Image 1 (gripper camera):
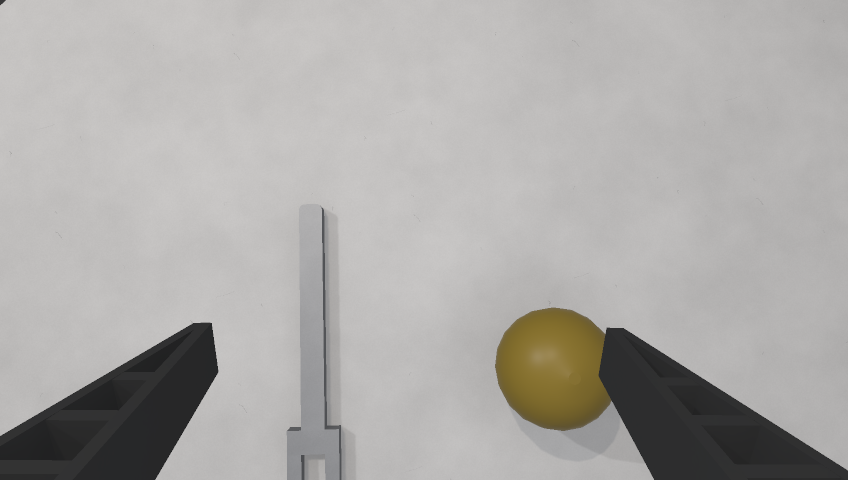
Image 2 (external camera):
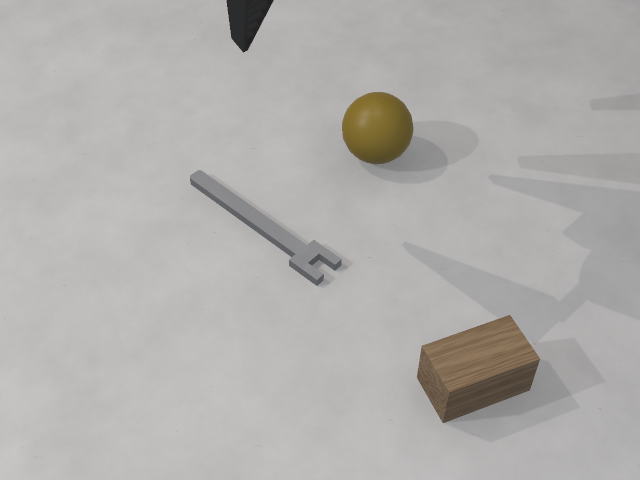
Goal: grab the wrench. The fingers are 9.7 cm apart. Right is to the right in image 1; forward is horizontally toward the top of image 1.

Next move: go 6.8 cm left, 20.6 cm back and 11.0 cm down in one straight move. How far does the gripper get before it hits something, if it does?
All the way
